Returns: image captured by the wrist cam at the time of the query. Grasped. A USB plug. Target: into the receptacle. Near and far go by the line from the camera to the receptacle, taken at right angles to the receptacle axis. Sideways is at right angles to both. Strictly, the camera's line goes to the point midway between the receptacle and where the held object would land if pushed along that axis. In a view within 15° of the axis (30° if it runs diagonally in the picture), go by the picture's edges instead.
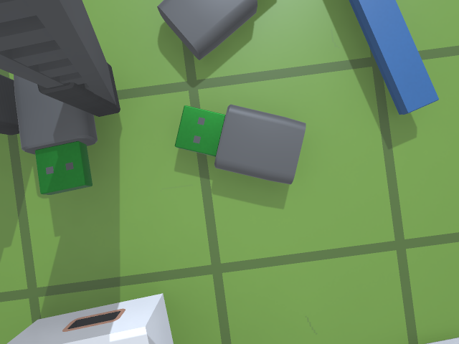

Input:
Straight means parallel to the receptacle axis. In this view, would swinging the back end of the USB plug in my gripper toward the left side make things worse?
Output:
No
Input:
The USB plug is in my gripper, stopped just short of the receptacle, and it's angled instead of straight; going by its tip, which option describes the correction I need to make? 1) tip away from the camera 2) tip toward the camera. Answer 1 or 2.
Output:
1
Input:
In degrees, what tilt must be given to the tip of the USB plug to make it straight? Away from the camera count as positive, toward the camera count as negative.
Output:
+6.6°
